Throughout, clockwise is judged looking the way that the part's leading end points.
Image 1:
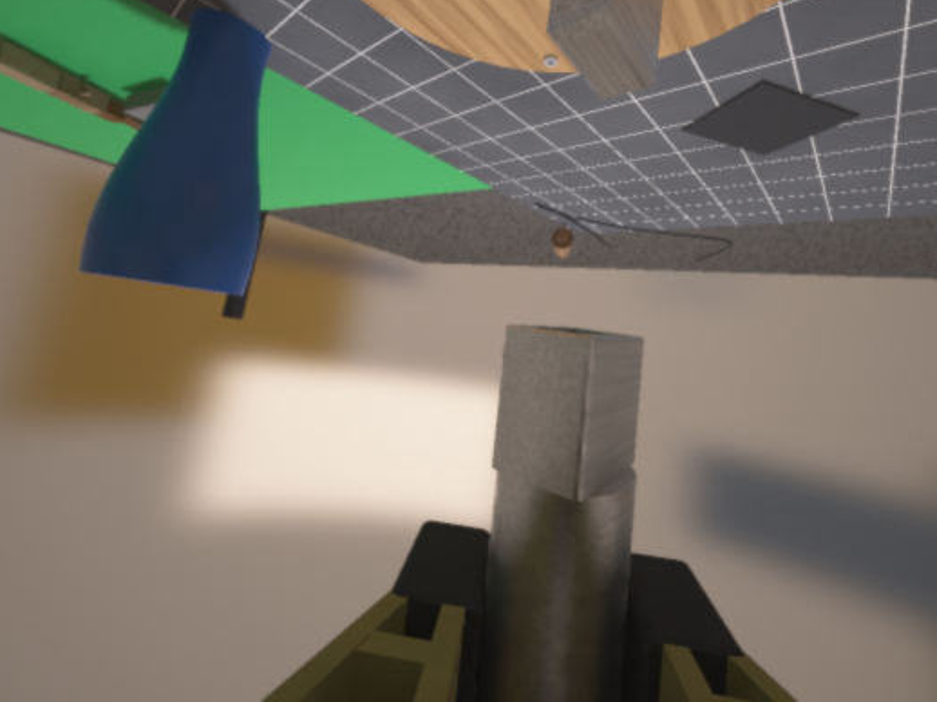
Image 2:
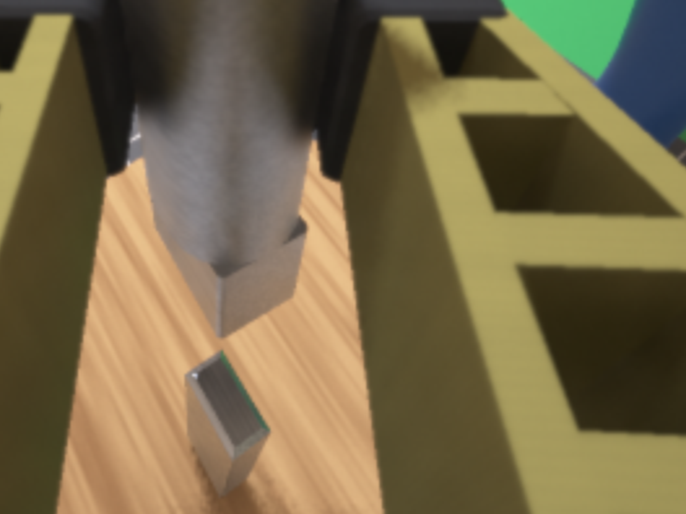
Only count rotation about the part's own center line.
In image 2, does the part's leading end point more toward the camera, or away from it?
away
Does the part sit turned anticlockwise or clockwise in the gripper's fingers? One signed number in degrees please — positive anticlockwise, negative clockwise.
32
